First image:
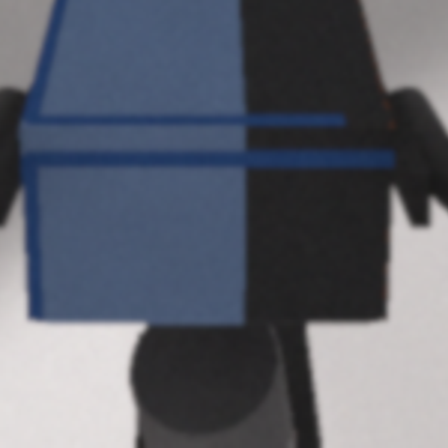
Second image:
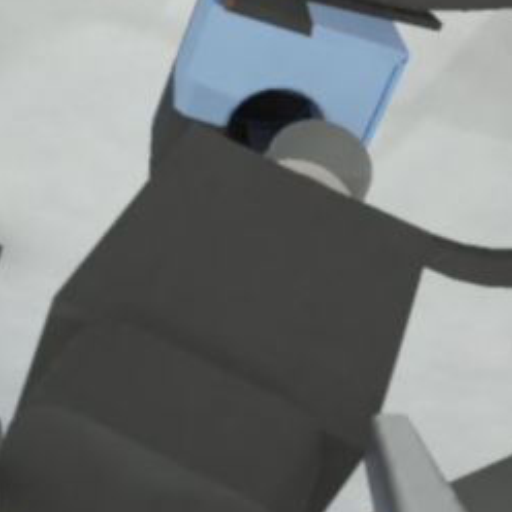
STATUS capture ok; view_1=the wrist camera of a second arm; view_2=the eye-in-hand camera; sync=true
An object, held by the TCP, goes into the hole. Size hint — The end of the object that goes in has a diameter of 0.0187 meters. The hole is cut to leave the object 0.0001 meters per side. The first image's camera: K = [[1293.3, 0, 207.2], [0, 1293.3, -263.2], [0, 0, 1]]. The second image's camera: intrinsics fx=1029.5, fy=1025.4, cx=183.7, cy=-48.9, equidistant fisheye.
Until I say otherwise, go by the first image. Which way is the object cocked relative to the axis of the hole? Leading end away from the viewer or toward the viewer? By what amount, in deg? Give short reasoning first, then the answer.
Leading end at (204, 361)
10 mm back along its center line: (213, 406)
If it were straight, that would be at (204, 430)
The difference has a component of 20.0 px away from the viewer
At about 6.09 px/mm, that's 20.0 / 6.09 = 3.3 mm
Its tail end leans asin(3.3 / 10) = 19° that way, so its leading end points toward the viewer
So: 19° toward
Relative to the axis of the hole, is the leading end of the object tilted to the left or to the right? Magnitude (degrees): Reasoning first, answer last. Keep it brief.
Leading end at (204, 361)
10 mm back along its center line: (213, 406)
If it were straight, that would be at (204, 430)
The difference has a component of 9.4 px to the right
At about 8.09 px/mm, that's 9.4 / 8.09 = 1.2 mm
Its tail end leans asin(1.2 / 10) = 7° that way, so its leading end points to the left
So: 7° left
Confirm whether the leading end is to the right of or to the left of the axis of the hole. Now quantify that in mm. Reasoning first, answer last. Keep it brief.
Leading end at (204, 361), hole at (230, 234)
Gap along the axis ≈ 13.3 mm
Pushed straight in, it lands at (203, 264)
Its miss has a component of 26.4 px to the left
Scale that way ≈ 8.31 px/mm
Offset = 26.4 / 8.31 = 3.2 mm
So: 3.2 mm left
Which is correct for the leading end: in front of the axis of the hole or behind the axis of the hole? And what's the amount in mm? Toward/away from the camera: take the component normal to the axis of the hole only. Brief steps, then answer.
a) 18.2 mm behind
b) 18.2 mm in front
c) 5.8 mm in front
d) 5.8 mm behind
The first image: leading end at (204, 361), hole at (230, 234)
The second image: leading end at (320, 165), hole at (276, 136)
Let g be the gap along the axis, d the offset away from the first image's camera, and s the offset to the right in the first image
s ≈ -3.2 mm
In the first image it looks 14.3 mm out along the axis: 0.82 g - 0.57 d - 0.01 s = 14.3
In the second image it looks 6.6 mm across the axis (right is positive): -0.87 d - 0.48 s = 6.6
Solving: g = 13.4 mm, d = -5.8 mm
So: c
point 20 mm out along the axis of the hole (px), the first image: (229, 373)
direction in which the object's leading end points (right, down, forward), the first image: [-0.12, -0.83, -0.54]
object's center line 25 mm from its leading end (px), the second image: (281, 242)
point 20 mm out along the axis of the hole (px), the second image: (286, 191)
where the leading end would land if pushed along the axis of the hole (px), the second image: (312, 130)
